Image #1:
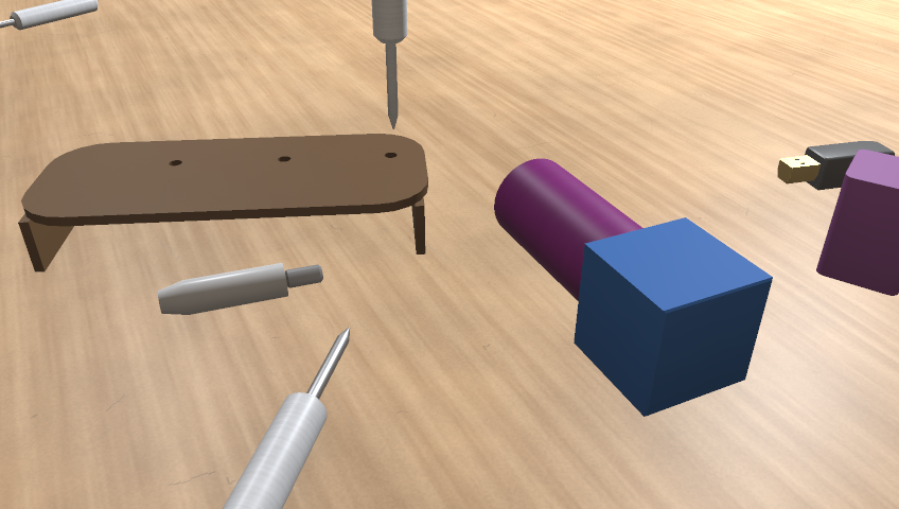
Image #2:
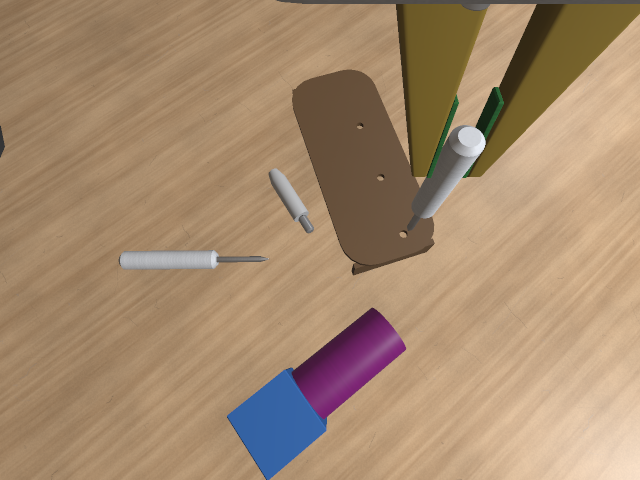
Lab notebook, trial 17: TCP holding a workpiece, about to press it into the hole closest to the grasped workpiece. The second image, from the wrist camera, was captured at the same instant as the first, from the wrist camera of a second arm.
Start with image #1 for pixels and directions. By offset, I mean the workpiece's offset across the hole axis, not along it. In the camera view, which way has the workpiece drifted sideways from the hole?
To the right
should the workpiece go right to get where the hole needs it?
no
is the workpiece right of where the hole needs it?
yes
